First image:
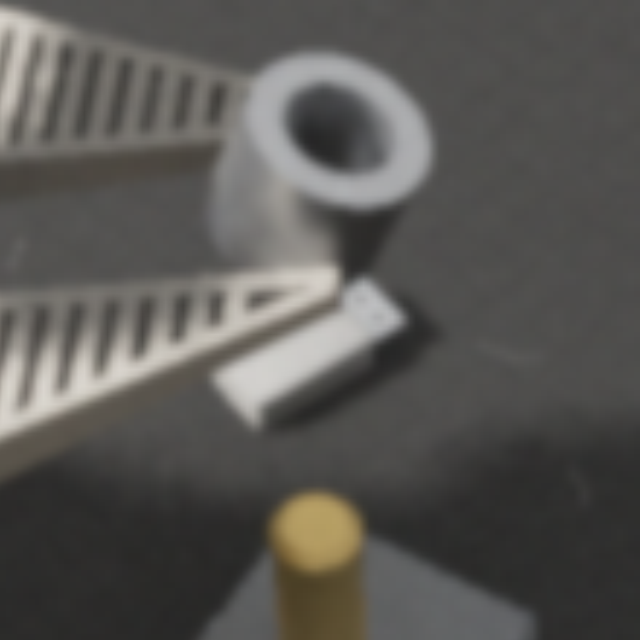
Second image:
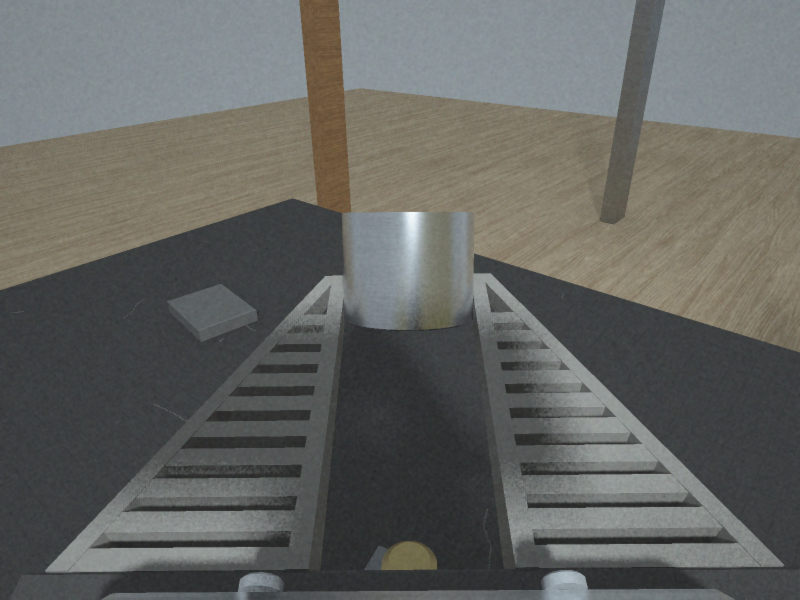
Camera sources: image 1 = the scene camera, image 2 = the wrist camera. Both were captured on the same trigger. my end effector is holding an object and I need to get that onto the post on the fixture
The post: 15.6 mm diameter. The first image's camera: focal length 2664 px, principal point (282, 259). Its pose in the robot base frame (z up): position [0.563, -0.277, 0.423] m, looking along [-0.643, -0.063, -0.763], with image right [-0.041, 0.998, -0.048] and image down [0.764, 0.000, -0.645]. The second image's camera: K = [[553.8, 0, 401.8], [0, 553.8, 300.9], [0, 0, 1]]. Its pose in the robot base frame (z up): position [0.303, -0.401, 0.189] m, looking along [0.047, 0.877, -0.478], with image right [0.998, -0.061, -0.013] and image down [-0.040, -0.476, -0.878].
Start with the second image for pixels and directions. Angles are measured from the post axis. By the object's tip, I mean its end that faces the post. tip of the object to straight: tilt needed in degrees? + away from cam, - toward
+20.0°
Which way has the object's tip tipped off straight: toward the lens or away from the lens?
Toward the lens, by 20.0°.
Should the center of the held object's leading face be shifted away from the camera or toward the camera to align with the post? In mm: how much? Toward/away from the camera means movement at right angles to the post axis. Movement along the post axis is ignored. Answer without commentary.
away, 0.3 mm
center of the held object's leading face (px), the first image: (292, 222)
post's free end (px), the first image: (315, 524)
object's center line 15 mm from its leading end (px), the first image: (324, 159)
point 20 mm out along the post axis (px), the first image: (310, 453)
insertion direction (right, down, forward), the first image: [0.05, 0.64, 0.76]
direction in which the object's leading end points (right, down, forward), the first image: [-0.29, 0.58, 0.76]
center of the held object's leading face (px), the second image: (408, 318)
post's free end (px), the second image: (409, 559)
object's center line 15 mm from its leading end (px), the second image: (408, 246)
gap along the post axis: 77.7 mm
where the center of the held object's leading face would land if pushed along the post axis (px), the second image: (410, 560)
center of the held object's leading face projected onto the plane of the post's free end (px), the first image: (313, 525)
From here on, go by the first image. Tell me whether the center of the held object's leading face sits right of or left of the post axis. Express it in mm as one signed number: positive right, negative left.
-0.3
